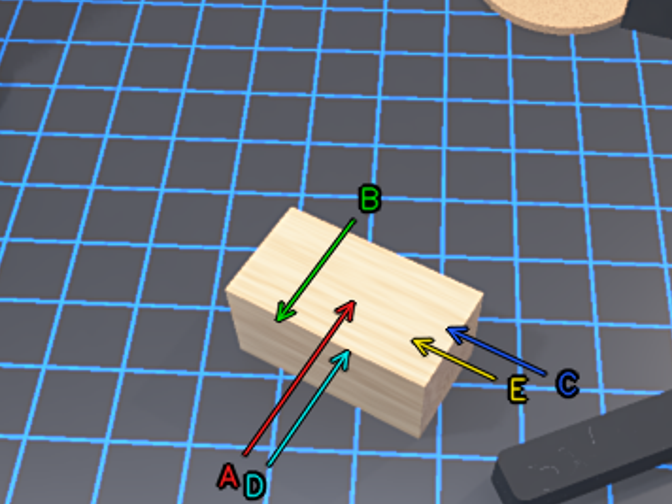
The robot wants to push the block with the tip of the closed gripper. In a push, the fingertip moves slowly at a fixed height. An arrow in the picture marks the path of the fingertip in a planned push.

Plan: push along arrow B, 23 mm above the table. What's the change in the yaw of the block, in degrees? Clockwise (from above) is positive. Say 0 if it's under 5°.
-54
